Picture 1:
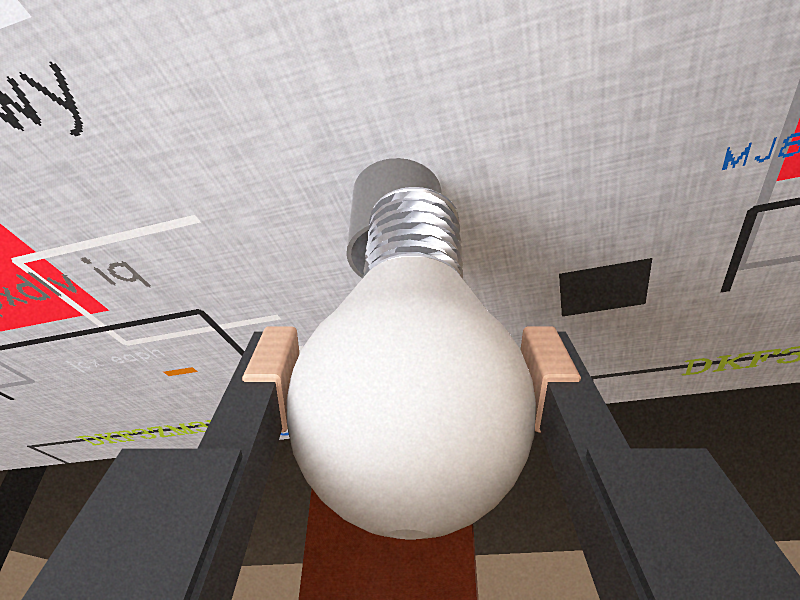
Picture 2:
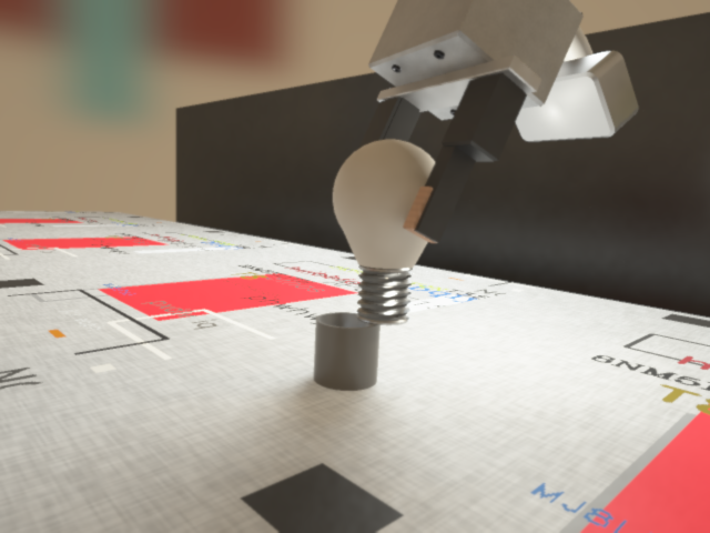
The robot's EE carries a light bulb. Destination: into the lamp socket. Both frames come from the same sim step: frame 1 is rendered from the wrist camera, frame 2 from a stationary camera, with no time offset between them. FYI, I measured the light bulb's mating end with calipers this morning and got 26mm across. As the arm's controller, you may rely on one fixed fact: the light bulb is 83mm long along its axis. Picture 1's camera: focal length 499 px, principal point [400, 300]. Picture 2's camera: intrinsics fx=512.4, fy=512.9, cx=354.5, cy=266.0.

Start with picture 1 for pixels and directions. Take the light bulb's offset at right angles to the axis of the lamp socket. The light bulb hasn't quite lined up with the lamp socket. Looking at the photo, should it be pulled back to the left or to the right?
It should be pulled back to the left.

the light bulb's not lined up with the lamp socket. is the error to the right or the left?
to the right

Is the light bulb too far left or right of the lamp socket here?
right

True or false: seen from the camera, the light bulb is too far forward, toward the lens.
True

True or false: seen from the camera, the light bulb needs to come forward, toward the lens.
False

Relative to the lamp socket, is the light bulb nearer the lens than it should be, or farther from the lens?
Nearer
